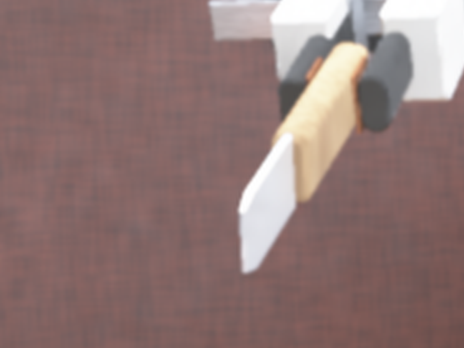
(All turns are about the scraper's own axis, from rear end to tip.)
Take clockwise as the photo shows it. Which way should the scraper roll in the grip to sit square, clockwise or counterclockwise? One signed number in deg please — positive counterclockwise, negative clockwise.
+5
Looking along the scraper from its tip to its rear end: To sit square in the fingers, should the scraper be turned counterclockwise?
yes
